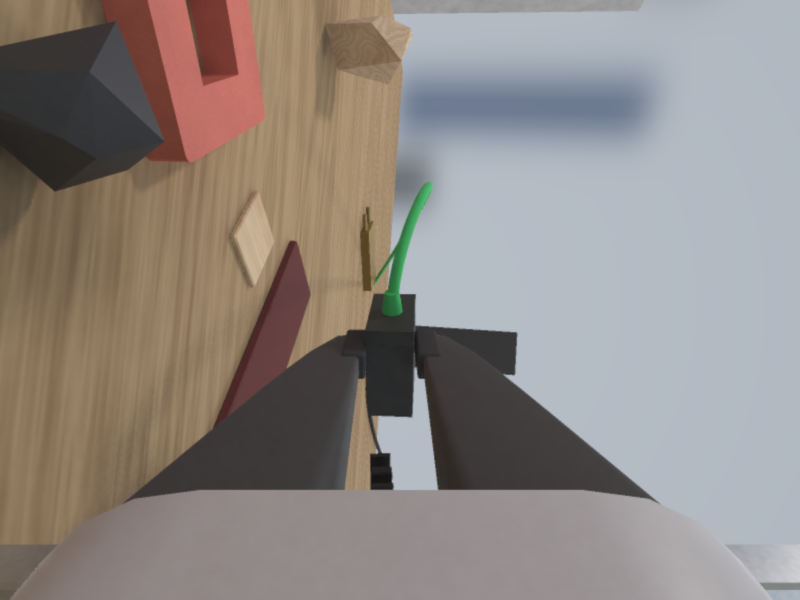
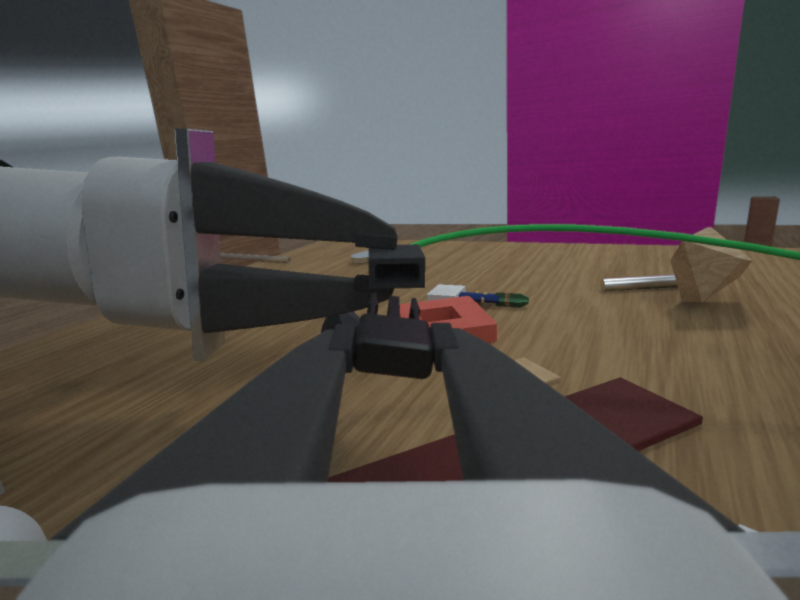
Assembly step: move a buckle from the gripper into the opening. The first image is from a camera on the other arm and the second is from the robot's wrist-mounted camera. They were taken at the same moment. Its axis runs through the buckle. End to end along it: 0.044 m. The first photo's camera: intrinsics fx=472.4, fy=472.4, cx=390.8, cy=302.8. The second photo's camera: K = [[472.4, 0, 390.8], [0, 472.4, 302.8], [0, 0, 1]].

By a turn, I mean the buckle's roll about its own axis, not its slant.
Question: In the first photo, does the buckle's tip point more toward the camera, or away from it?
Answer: toward

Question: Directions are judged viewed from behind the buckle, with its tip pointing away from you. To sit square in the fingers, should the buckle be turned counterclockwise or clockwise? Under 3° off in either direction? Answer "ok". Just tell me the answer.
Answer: counterclockwise

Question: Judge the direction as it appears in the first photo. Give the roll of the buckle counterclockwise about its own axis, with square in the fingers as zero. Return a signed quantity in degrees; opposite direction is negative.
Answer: 8
